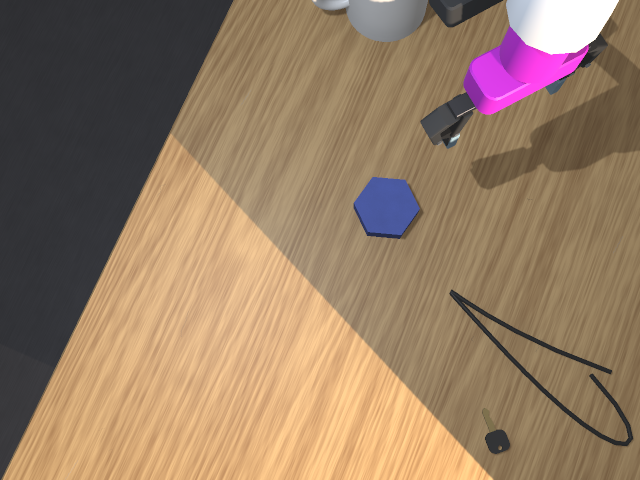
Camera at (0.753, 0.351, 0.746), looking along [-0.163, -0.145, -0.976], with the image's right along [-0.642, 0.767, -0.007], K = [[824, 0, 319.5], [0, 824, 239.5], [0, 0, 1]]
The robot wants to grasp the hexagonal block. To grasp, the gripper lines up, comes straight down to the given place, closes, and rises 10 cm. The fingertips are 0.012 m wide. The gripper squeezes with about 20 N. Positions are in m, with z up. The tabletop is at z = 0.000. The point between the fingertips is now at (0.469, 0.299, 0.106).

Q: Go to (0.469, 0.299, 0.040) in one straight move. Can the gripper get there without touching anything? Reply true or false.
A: true
